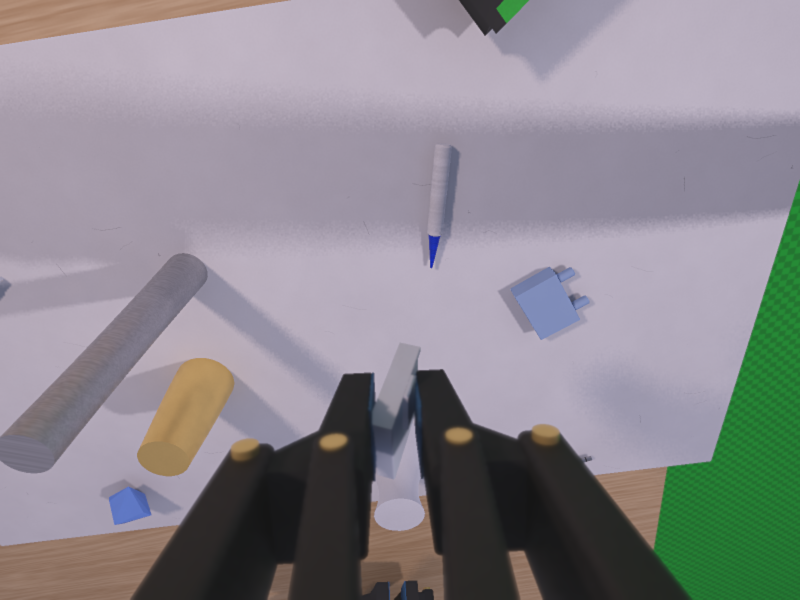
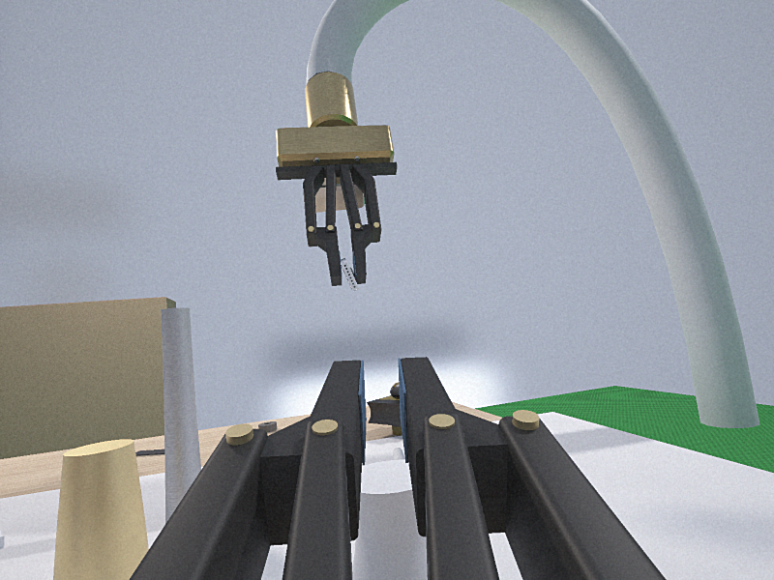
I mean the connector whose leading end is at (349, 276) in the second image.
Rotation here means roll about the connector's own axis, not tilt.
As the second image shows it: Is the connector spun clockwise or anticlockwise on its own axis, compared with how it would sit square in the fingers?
Anticlockwise

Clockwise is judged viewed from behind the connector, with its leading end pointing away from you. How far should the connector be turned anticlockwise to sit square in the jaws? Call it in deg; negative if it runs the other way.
19
